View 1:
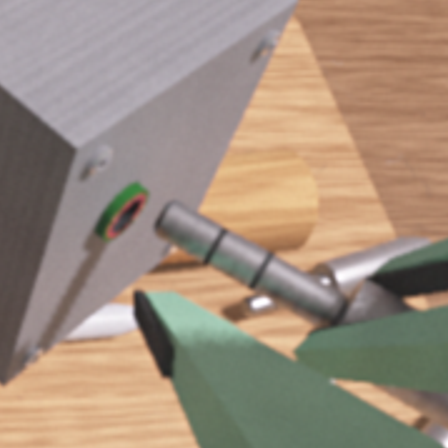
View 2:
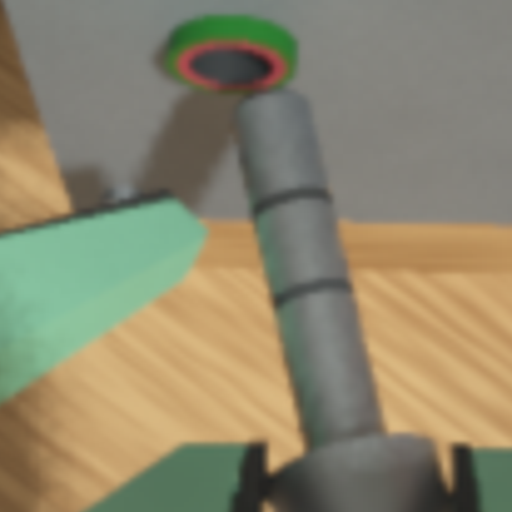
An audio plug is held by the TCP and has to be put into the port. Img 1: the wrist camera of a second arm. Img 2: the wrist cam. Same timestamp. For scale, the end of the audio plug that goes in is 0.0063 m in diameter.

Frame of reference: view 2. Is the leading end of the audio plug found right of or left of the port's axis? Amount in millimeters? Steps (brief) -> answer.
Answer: Tip at (266, 100), port at (231, 66)
Gap along the axis ≈ 3.8 mm
Pushed straight in, it lands at (268, 56)
Its miss has a component of 36.4 px right
Scale that way ≈ 12.77 px/mm
Offset = 36.4 / 12.77 = 2.9 mm
Answer: right, 2.9 mm

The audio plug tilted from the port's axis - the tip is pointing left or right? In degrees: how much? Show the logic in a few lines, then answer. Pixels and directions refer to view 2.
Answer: Tip at (266, 100)
30 mm back along its center line: (351, 464)
If it were straight, that would be at (253, 473)
The difference has a component of 97.6 px right
At about 13.69 px/mm, that's 97.6 / 13.69 = 7.1 mm
Its tail end leans asin(7.1 / 30) = 14° that way, so its tip points left
Answer: left, 14 degrees

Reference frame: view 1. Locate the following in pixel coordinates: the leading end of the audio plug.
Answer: (160, 214)

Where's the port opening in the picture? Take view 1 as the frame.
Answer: (126, 216)

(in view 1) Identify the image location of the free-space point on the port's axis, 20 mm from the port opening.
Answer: (227, 301)

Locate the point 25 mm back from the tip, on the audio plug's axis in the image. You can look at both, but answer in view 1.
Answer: (309, 298)

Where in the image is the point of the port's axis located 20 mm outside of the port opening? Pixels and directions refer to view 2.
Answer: (221, 304)

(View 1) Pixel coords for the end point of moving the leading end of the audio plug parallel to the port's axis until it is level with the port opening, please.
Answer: (142, 199)
